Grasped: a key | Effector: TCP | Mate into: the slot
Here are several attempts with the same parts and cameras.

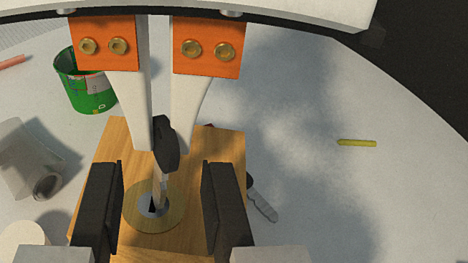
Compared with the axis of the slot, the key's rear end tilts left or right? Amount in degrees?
2° right

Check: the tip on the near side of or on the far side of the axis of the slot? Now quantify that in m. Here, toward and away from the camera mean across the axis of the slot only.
0.0011 m to the near side

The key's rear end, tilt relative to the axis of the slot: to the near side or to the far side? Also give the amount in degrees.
0°

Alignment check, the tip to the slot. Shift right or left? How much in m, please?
0.0021 m left

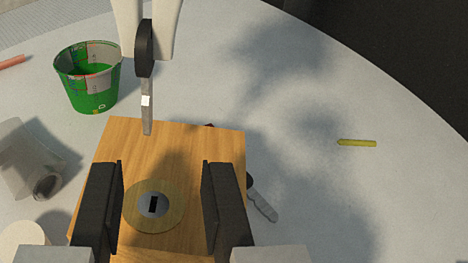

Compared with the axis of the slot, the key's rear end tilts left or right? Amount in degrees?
0°

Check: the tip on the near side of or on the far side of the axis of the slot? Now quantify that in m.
0.0170 m to the far side

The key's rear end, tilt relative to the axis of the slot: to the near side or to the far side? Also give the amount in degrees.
0°

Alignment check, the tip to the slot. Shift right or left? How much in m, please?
0.0020 m right

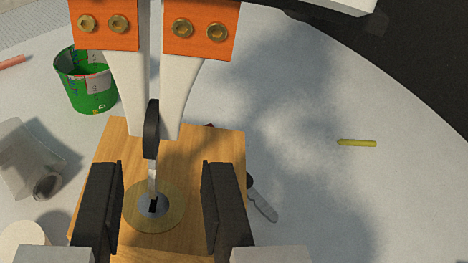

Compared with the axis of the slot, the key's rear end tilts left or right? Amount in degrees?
0°

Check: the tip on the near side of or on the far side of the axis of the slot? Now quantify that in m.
0.0000 m

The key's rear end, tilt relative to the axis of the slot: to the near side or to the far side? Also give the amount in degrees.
0°

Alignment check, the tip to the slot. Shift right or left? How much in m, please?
0.0000 m

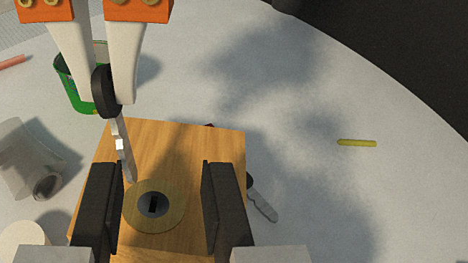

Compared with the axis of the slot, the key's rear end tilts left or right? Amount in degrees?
10° left

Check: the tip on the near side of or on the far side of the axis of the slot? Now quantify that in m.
0.0018 m to the far side

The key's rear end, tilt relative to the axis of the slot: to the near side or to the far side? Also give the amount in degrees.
19° to the far side

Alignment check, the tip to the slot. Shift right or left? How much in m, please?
0.0079 m right

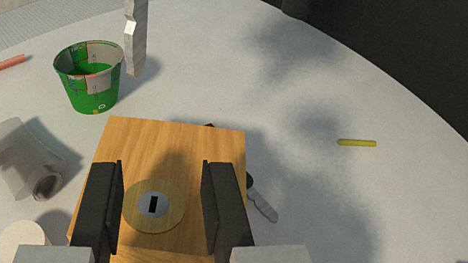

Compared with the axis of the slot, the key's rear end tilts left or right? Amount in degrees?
2° right

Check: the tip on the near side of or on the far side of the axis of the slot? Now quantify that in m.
0.0092 m to the far side

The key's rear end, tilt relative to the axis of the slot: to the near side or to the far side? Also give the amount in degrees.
6° to the near side

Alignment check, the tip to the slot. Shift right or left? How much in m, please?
0.0054 m right

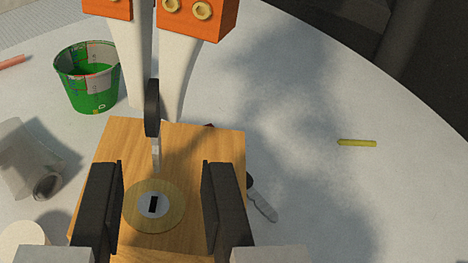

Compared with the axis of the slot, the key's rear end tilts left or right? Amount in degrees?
3° left

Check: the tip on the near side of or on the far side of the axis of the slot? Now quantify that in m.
0.0114 m to the far side

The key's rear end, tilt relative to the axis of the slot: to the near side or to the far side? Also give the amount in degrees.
7° to the near side

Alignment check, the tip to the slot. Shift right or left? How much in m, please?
0.0020 m left
